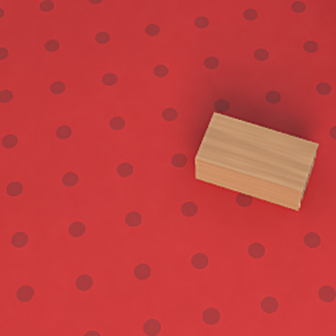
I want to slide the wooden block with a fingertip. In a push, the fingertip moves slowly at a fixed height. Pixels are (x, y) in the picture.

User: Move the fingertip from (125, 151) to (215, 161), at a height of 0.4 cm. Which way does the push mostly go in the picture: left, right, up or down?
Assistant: right

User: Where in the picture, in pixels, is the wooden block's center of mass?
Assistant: (256, 161)

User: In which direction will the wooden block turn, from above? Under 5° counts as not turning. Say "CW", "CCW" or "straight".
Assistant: straight
